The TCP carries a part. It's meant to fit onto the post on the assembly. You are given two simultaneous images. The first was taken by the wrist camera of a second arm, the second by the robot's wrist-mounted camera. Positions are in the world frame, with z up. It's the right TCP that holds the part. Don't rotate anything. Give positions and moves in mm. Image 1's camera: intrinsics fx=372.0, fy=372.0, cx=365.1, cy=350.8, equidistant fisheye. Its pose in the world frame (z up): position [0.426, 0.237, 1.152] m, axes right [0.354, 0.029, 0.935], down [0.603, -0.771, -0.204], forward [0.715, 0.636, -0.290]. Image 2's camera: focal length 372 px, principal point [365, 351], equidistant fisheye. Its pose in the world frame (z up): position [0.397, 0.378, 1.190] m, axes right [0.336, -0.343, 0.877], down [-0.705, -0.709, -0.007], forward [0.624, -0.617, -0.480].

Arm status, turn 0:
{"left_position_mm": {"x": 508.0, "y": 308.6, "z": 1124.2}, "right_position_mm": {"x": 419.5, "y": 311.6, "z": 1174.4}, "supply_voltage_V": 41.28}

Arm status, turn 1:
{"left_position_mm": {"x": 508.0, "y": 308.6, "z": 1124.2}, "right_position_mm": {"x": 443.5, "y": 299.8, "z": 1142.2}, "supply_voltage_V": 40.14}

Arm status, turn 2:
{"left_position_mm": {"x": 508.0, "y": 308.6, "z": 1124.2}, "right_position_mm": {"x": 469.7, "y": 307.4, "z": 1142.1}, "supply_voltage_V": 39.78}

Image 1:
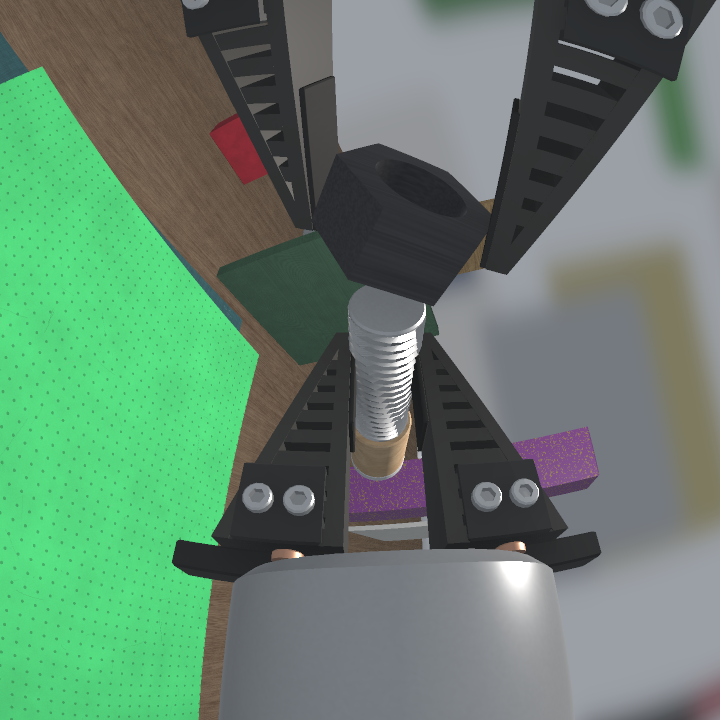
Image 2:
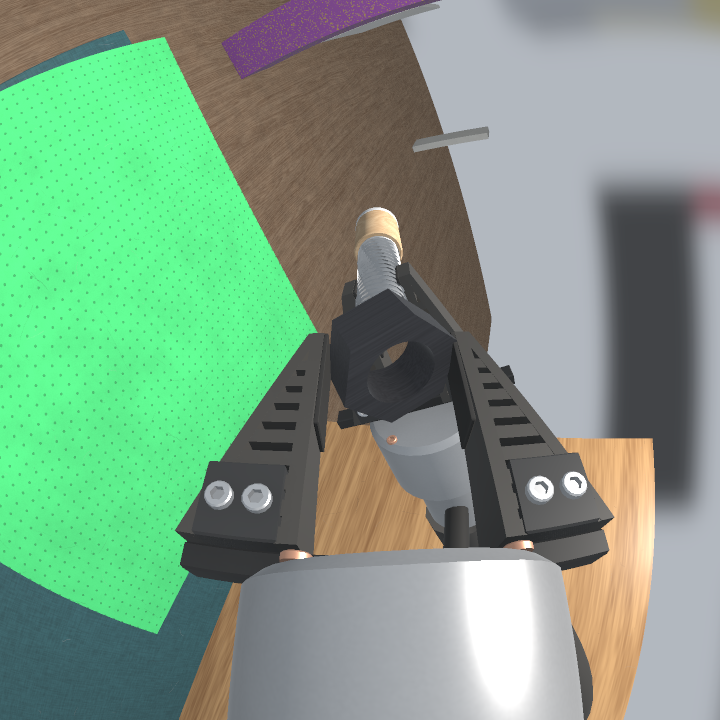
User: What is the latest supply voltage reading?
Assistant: 39.78 V
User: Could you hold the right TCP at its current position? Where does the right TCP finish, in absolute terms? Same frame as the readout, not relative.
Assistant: {"x": 469.7, "y": 307.4, "z": 1142.1}
